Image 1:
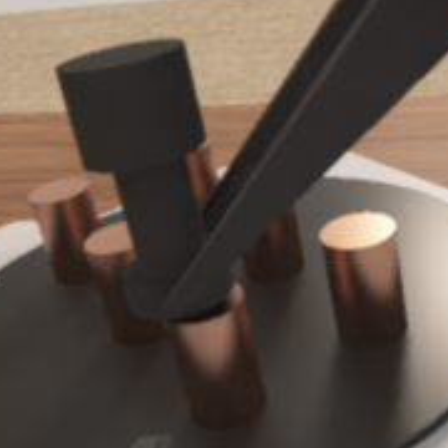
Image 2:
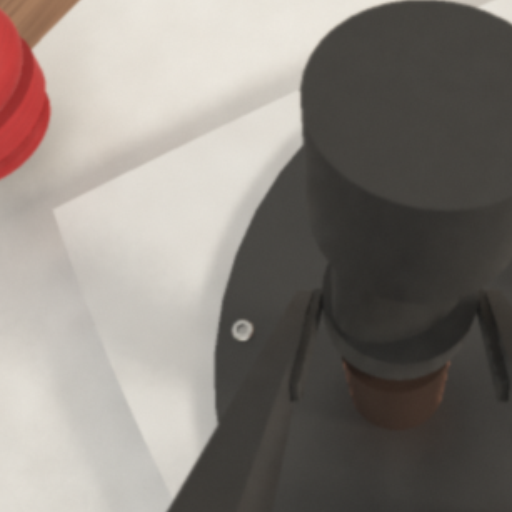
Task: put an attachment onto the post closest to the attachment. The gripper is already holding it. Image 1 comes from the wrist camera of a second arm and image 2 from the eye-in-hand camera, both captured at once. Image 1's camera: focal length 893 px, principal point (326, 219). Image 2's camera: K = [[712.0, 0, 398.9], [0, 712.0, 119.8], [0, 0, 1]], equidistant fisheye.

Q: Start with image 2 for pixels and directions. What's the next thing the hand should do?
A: Swing the attachment's tail end 4° to the left, pivoting on its lower end. Shift the attachment 0.51 cm nearer to the camera. Then slide it straight on.
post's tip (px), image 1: (202, 301)
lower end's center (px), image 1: (182, 294)
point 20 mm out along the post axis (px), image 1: (187, 241)
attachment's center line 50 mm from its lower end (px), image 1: (140, 131)
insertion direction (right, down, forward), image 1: [0.16, 0.89, 0.43]
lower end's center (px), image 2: (397, 310)
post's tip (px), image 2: (396, 338)
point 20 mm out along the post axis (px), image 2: (395, 302)
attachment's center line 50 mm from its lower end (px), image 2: (420, 182)
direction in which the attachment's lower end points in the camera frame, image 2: [-0.07, 0.61, 0.79]
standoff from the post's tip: 0.32 cm
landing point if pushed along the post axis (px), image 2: (397, 315)
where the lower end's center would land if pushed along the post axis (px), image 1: (185, 303)
